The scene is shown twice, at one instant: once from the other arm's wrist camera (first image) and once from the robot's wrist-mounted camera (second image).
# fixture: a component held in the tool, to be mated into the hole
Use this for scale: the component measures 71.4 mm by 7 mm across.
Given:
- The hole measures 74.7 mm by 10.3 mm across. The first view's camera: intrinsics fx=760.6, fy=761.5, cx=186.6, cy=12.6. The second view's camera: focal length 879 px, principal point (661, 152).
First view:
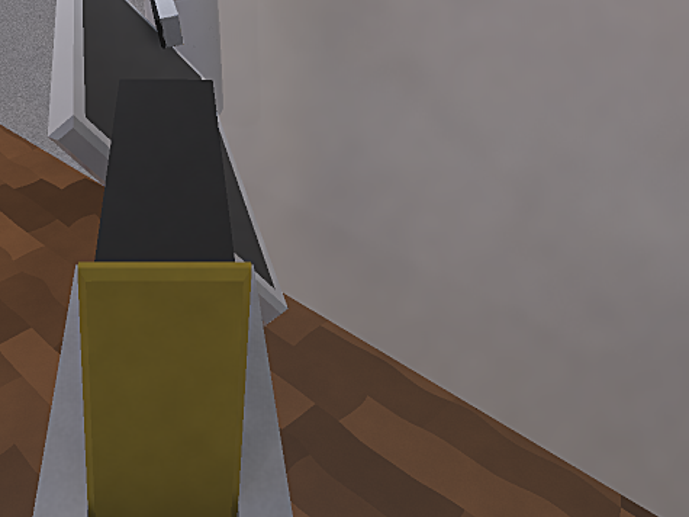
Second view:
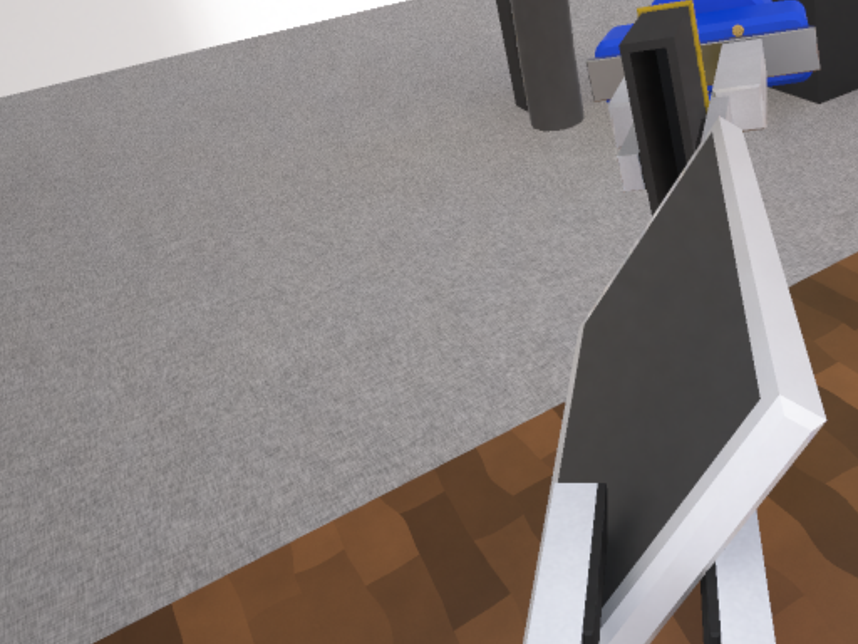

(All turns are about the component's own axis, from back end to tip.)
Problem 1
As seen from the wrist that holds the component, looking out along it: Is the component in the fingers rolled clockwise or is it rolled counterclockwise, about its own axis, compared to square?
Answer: clockwise

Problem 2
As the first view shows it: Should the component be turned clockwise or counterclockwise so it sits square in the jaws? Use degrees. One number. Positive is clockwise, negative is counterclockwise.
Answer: +31

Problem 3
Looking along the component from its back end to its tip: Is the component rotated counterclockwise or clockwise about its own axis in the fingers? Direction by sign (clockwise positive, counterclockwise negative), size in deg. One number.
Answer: +31

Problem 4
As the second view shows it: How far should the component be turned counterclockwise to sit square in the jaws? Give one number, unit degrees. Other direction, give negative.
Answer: +31
